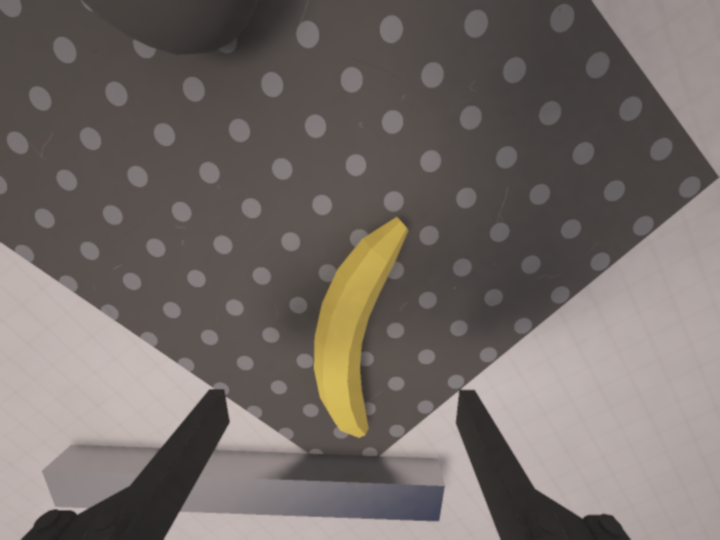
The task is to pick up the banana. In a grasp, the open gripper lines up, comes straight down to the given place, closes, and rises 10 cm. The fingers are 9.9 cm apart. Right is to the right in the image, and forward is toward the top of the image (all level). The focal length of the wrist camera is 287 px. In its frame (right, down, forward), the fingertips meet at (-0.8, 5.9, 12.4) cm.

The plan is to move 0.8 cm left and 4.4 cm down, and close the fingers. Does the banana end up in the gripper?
Yes.

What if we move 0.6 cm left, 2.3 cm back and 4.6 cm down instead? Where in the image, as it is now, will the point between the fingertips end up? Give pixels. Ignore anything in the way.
(337, 380)

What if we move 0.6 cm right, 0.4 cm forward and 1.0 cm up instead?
(354, 417)

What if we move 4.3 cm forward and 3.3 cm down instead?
(345, 286)

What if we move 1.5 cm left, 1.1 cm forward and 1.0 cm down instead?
(309, 370)

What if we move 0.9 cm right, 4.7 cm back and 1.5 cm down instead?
(362, 459)

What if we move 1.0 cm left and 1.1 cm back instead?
(318, 426)

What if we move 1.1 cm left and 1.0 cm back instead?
(317, 424)
